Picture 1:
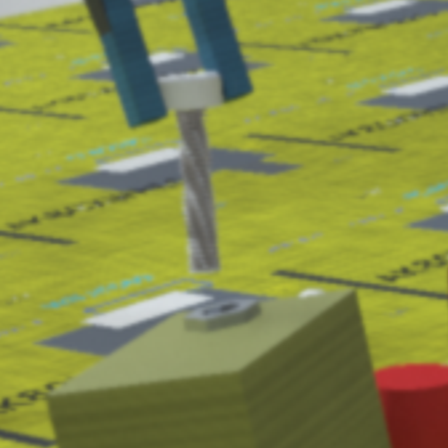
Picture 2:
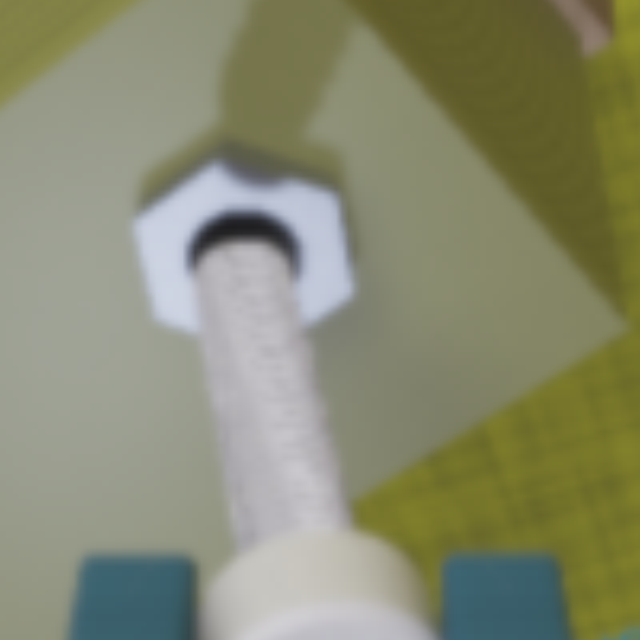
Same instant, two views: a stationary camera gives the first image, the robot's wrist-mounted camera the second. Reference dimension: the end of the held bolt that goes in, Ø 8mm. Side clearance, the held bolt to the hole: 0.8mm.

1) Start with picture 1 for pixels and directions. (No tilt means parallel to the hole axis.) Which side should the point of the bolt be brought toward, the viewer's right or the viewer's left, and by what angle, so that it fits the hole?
The viewer's right, 7°

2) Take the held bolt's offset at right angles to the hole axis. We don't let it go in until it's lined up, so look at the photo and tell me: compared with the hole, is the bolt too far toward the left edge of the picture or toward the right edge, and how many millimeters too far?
Toward the left edge, 2 mm

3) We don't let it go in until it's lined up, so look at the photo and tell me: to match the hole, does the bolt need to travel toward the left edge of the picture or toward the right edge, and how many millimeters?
Toward the right edge, 2 mm

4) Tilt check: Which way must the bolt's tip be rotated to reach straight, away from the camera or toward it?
The tip must be rotated 3° away from the camera.

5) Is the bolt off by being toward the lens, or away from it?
Away from the lens, 3 mm.

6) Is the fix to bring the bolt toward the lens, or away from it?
Toward the lens, 3 mm.

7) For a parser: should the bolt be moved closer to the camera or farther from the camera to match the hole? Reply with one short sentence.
It should be moved closer to the camera.
